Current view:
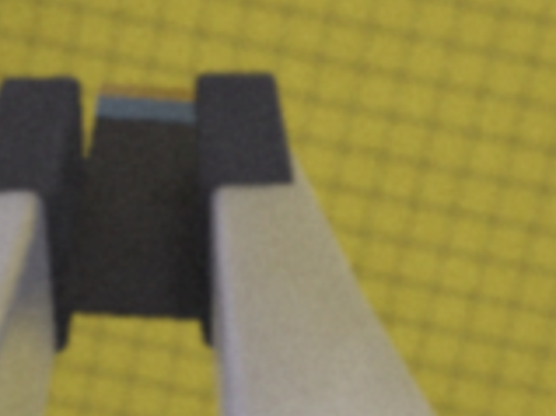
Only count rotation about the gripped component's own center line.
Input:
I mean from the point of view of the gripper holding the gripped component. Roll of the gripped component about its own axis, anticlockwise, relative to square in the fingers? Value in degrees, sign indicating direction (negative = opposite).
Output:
-6
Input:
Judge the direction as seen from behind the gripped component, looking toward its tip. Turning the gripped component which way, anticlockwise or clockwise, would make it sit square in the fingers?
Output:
anticlockwise
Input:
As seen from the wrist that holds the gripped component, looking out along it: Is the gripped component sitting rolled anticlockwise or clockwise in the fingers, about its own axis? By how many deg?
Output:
clockwise, 6°
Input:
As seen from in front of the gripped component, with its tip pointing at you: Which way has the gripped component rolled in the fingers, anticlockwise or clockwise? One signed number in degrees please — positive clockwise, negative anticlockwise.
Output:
-6
